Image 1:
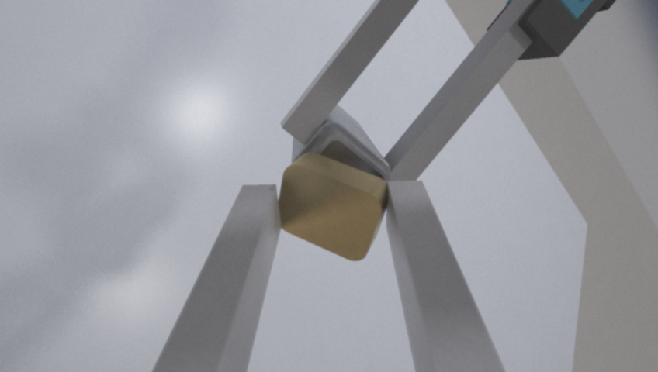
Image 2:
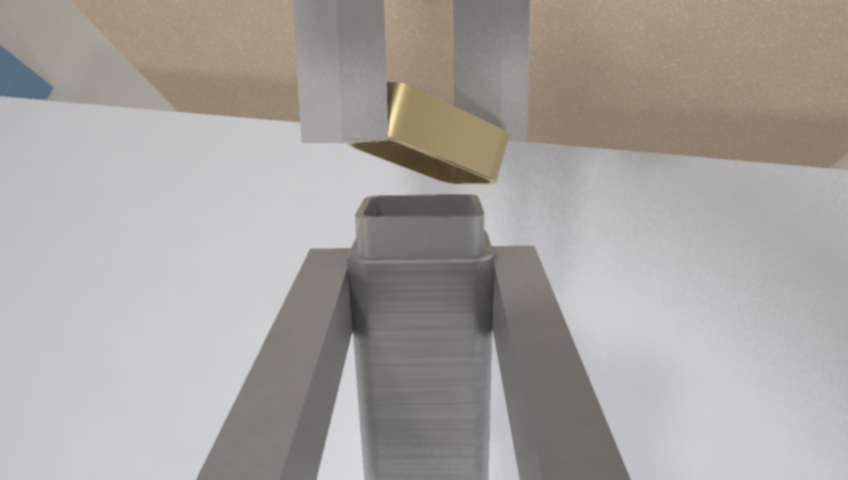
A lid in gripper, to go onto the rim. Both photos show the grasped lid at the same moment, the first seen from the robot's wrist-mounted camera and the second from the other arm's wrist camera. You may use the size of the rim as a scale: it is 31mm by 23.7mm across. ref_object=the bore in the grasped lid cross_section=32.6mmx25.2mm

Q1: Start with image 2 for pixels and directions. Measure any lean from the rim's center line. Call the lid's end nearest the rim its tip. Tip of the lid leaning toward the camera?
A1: Yes

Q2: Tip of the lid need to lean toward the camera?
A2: No

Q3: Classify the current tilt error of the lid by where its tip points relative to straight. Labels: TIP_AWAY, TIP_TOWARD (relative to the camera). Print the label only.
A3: TIP_TOWARD

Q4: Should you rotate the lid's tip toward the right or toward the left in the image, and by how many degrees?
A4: Toward the right, 18°

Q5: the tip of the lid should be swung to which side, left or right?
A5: right

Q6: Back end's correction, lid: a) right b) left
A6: b

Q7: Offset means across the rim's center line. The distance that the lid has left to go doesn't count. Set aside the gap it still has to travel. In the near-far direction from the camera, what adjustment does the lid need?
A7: Move it nearer the camera.

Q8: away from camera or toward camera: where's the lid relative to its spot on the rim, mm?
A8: away from camera, 5 mm
